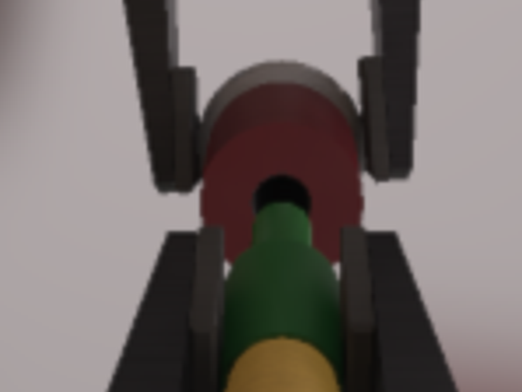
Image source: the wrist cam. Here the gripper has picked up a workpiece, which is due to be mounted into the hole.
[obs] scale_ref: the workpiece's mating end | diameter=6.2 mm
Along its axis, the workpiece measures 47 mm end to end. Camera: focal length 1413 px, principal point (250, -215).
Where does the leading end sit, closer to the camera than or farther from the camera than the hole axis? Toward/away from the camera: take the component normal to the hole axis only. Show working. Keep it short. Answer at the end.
Leading end at (281, 230), hole at (281, 203)
Gap along the axis ≈ 14.0 mm
Pushed straight in, it lands at (281, 185)
Its miss has a component of 18.2 px closer to the camera
Scale that way ≈ 8.6 px/mm
Offset = 18.2 / 8.6 = 2.1 mm
=> closer
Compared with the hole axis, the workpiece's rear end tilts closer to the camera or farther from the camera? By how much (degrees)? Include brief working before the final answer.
If it were straight, the workpiece would be seen about 21° from end-on
It's seen about 21° from end-on
Its rear end leans 21 - 21 = 0°
=> 0 deg
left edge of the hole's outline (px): (253, 203)
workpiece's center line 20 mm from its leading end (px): (282, 312)
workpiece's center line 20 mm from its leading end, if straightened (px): (282, 312)
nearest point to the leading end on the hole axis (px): (281, 250)
